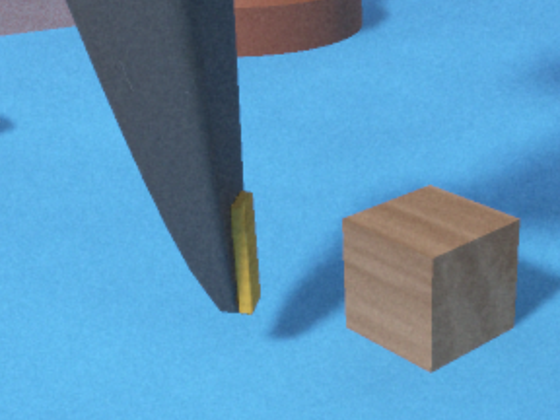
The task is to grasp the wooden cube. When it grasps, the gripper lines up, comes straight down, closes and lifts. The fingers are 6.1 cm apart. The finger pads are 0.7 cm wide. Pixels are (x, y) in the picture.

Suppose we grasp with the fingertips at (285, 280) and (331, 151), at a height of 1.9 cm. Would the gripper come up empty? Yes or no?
Yes
